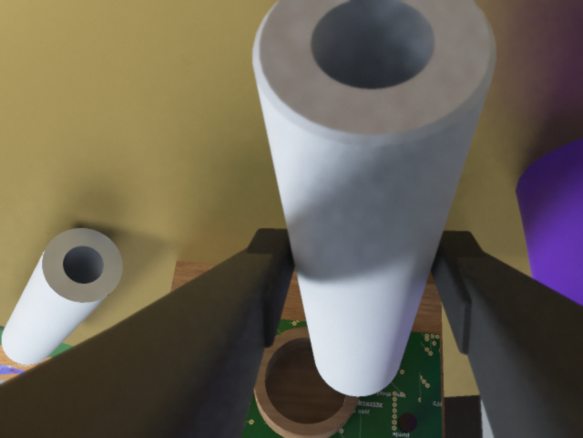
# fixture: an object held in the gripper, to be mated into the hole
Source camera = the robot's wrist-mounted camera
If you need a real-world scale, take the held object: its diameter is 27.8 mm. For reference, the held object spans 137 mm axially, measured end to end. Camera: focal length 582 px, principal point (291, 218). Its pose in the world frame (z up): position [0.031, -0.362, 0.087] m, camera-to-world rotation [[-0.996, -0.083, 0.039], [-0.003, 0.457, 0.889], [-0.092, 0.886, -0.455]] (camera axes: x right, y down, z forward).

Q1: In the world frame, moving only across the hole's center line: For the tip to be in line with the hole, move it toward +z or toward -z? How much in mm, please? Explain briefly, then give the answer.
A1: Move to the right ≈ -15.7 mm, along [-1.00, 0.01, -0.09]
Move toward the bottom of the picture ≈ 6.5 mm, along [-0.09, 0.00, 1.00]
z: -15.7 × -0.09 + 6.5 × 1.0 = 7.9 mm
Answer: 7.9 mm +z

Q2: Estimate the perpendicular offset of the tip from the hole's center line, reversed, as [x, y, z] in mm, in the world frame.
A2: [15.0, -0.2, 7.9]

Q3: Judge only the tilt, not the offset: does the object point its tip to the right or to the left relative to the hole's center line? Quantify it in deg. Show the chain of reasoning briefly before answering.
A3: Tip at (357, 351)
50 mm back along its center line: (359, 298)
If it were straight, that would be at (380, 300)
The difference has a component of 20.7 px to the left
At about 4.07 px/mm, that's 20.7 / 4.07 = 5.1 mm
Its rear end leans asin(5.1 / 50) = 6° that way, so its tip points to the right
Answer: 6° right

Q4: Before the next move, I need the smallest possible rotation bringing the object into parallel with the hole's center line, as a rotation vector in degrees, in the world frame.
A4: [0, 0, -6]

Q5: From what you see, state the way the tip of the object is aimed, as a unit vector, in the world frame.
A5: [-0.09, 1.00, 0.00]

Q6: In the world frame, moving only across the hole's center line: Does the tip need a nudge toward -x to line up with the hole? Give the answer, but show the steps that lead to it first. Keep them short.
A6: Move to the right ≈ -15.7 mm, along [-1.00, 0.01, -0.09]
Move toward the bottom of the picture ≈ 6.5 mm, along [-0.09, 0.00, 1.00]
x: -15.7 × -1.0 + 6.5 × -0.09 = 15.1 mm
Answer: No

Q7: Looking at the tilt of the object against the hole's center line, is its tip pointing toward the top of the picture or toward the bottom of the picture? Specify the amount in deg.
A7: 0°

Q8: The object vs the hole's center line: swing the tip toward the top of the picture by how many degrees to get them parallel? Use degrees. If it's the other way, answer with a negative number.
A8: 0

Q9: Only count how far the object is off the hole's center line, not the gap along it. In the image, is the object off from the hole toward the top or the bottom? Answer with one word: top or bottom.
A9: top

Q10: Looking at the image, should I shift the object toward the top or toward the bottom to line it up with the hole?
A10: Shift it toward the bottom of the image.
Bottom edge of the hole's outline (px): (308, 424)
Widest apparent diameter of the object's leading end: 88 px
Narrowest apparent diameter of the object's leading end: 84 px
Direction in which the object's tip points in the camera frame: [0.09, 0.46, 0.88]
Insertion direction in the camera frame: [-0.01, 0.46, 0.89]
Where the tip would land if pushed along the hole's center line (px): (353, 359)
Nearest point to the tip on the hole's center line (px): (308, 372)
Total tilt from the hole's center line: 6°
